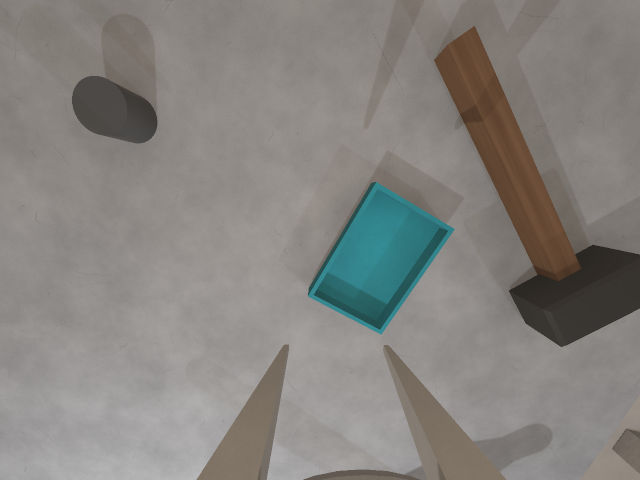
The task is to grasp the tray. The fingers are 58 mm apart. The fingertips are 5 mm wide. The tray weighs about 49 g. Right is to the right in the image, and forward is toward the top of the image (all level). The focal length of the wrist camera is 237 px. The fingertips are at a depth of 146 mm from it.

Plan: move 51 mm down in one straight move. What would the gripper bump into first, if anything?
Nothing

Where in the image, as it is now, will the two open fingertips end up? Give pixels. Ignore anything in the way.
[296, 306] and [367, 306]

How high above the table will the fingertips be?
46 mm

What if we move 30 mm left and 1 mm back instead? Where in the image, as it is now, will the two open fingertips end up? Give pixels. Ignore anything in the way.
[240, 348] and [334, 348]
